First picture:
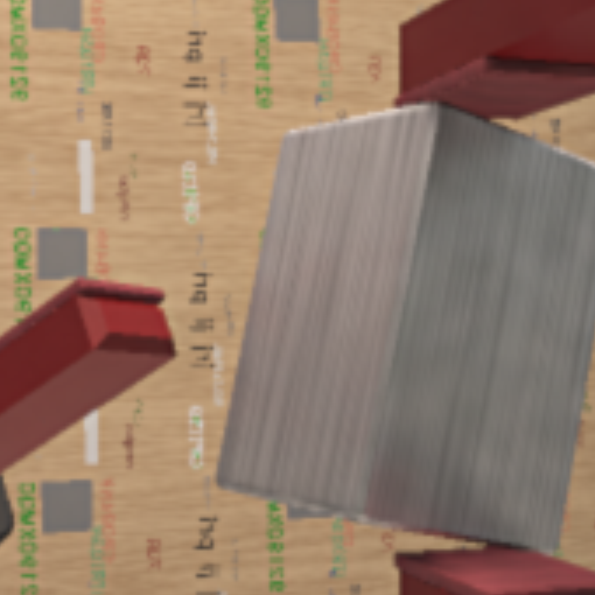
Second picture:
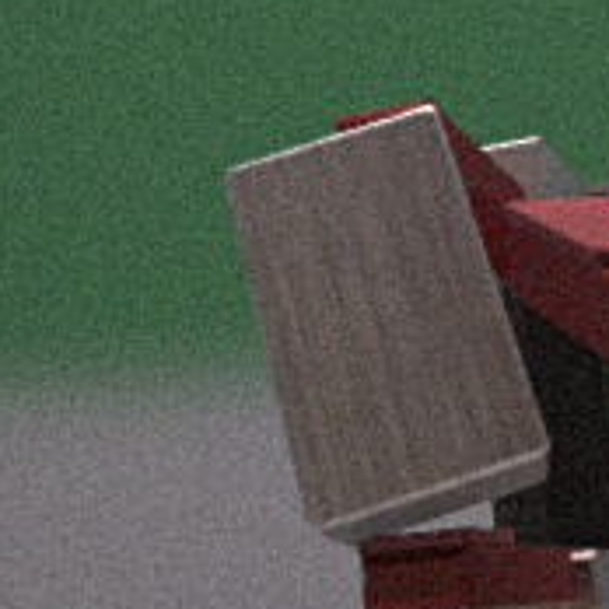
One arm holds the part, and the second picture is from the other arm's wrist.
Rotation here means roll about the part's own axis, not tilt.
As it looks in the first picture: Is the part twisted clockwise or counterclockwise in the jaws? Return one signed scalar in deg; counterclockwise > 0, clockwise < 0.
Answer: -12
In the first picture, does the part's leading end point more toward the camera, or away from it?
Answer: Away
